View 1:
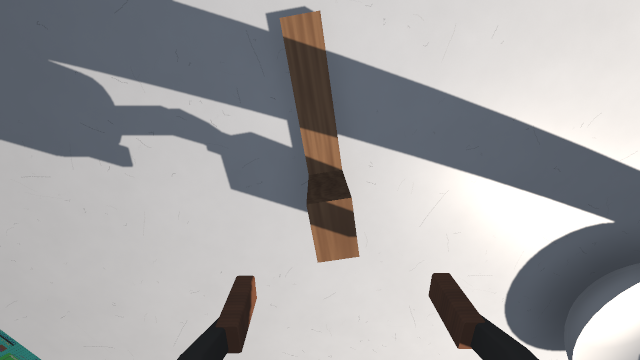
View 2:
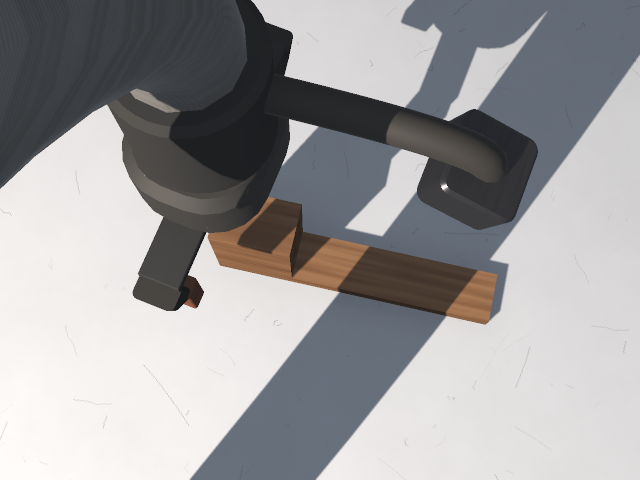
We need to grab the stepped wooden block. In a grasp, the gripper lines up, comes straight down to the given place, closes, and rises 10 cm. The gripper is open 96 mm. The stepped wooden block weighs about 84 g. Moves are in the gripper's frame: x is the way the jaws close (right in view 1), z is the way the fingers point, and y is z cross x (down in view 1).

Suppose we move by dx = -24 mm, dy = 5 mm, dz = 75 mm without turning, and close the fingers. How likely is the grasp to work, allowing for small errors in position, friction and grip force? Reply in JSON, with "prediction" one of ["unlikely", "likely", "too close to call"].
{"prediction": "likely"}
